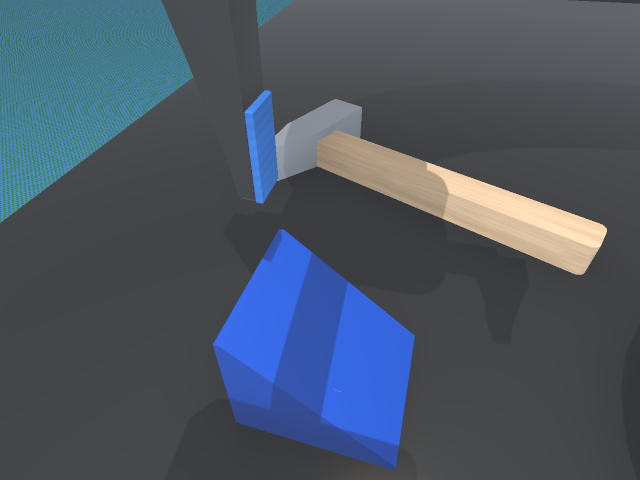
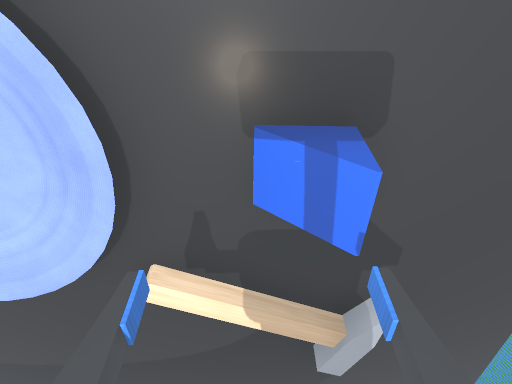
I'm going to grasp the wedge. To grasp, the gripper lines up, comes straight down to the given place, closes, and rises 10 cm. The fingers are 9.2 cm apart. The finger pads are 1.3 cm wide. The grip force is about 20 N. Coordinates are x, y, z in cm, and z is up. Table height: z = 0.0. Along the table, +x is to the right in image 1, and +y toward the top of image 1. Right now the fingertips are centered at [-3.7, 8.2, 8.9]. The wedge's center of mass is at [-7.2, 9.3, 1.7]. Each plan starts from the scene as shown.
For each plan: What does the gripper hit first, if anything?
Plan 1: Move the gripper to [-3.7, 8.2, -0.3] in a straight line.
The wedge
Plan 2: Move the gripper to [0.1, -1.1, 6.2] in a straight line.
Nothing
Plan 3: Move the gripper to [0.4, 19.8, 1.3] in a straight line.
The hammer
